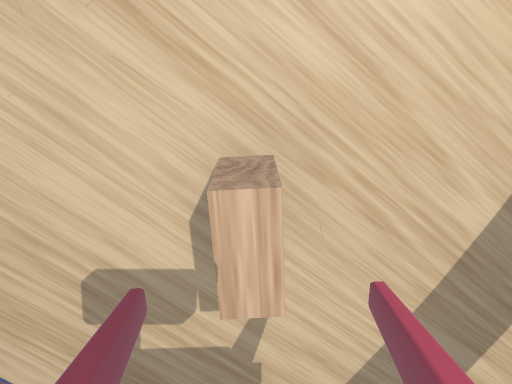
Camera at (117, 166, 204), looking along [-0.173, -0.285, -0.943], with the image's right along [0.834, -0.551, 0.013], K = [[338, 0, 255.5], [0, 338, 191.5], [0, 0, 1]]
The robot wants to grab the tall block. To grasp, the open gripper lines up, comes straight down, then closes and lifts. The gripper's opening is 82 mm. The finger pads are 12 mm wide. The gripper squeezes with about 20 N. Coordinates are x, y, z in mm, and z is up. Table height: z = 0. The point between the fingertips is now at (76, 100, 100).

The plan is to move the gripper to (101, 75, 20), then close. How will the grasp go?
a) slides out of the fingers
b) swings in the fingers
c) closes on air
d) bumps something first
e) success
d

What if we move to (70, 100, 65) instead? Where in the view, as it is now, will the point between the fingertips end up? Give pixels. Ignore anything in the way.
(246, 255)

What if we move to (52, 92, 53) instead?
(226, 272)
